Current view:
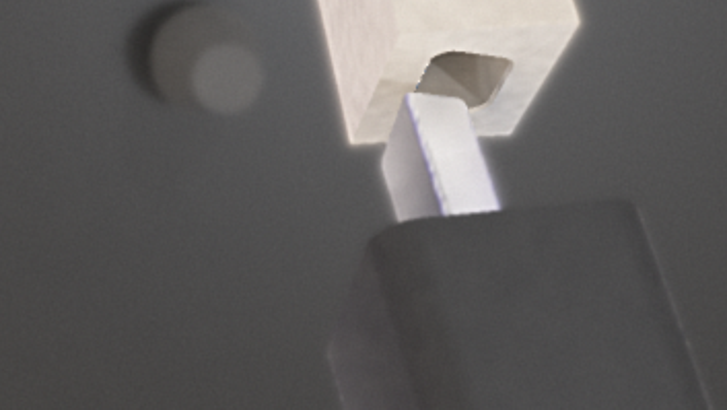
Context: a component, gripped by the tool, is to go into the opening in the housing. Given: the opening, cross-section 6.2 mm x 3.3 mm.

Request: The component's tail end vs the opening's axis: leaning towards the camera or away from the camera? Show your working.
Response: If it were straight, the component would be seen about 67° from end-on
It's seen about 62° from end-on
Its tail end leans 67 - 62 = 5° towards the camera, so its tip points away from the camera
Answer: Towards
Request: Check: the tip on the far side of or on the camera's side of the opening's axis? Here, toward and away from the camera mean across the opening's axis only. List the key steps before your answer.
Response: Tip at (422, 125), opening at (458, 87)
Gap along the axis ≈ 1.6 mm
Pushed straight in, it lands at (413, 89)
Its miss has a component of 7.2 px towards the camera
Scale that way ≈ 10.54 px/mm
Offset = 7.2 / 10.54 = 0.7 mm
Answer: Camera's side
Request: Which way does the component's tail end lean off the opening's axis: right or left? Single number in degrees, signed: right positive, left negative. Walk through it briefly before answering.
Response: Tip at (422, 125)
10 mm back along its center line: (503, 368)
If it were straight, that would be at (486, 378)
The difference has a component of 19.3 px right
At about 28.72 px/mm, that's 19.3 / 28.72 = 0.7 mm
Its tail end leans asin(0.7 / 10) = 4° that way, so its tip points left
Answer: 4
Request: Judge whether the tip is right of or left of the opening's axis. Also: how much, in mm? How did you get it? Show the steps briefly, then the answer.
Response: Tip at (422, 125), opening at (458, 87)
Gap along the axis ≈ 1.6 mm
Pushed straight in, it lands at (413, 89)
Its miss has a component of 44.1 px left
Scale that way ≈ 25.77 px/mm
Offset = 44.1 / 25.77 = 1.7 mm
Answer: 1.7 mm left
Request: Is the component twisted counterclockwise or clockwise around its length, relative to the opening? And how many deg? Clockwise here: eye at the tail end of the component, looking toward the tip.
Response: 0 deg
